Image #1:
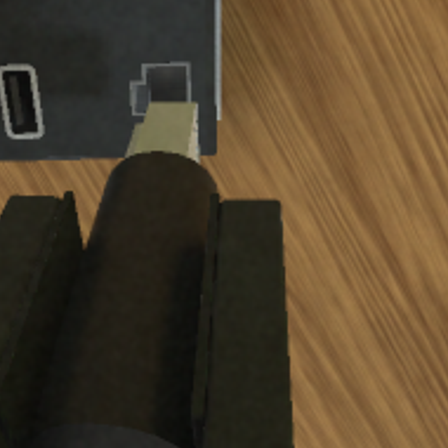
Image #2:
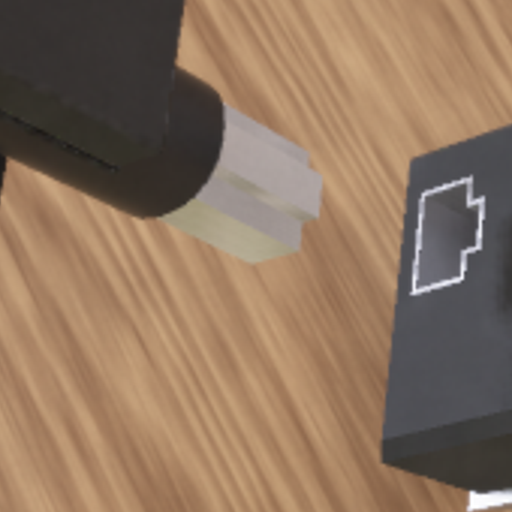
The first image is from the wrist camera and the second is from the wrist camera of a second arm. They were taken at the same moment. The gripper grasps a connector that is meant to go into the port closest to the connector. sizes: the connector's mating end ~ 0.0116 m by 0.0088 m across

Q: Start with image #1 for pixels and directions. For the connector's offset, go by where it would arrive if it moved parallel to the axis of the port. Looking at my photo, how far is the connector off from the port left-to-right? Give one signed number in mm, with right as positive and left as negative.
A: +1.3 mm

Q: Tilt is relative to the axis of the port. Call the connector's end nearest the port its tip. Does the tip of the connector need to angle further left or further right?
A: Further left

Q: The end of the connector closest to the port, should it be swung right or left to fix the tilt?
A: It should be swung left.

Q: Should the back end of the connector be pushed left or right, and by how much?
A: Right, 6°

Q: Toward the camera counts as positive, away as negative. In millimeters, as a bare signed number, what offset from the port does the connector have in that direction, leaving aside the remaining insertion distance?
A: 4.8

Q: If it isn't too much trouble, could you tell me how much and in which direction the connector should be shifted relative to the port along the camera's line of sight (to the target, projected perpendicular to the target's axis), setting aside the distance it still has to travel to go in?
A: 4.8 mm away from the camera

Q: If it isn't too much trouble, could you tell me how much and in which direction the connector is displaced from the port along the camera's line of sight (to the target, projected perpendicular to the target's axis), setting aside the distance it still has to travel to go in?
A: 4.8 mm toward the camera
